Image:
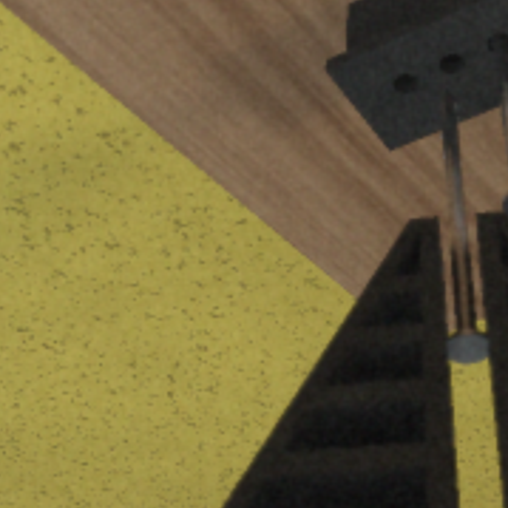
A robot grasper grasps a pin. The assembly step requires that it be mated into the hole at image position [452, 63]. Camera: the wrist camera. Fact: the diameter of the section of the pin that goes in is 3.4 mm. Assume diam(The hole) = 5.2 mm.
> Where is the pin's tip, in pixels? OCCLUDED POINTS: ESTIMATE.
(446, 90)

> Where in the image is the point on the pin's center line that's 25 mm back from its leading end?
(453, 171)

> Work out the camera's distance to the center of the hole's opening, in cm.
18.6 cm

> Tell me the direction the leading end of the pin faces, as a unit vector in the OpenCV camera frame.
[-0.04, -0.69, 0.72]

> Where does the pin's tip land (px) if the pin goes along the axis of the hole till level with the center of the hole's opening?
(446, 82)

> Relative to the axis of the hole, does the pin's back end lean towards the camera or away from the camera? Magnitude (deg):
4° towards

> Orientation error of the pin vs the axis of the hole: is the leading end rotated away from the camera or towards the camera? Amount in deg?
4° away

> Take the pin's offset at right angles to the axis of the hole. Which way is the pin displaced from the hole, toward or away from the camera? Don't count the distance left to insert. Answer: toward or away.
away

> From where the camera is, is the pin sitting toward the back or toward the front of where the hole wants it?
back

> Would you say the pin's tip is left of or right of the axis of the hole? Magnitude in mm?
1.5 mm left

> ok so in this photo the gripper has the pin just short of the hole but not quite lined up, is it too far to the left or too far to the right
too far to the left
